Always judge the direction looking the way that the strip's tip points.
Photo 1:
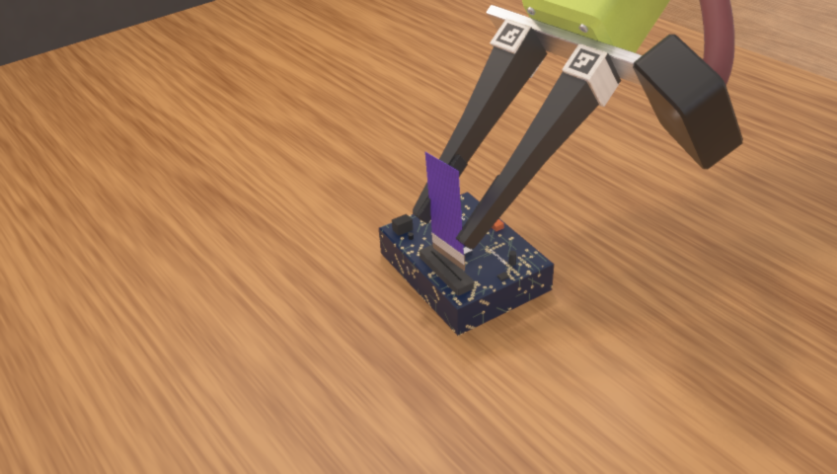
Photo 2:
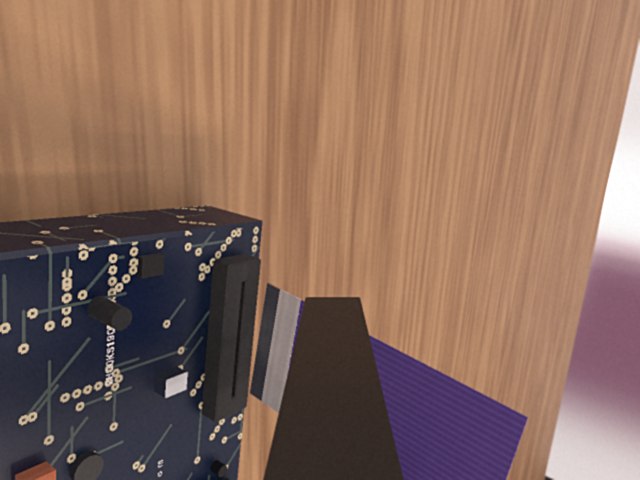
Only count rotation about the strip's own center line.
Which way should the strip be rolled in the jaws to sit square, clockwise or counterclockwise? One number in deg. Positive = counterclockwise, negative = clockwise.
10
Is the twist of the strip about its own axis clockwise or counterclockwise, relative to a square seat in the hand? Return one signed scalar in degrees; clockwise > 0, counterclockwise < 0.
10
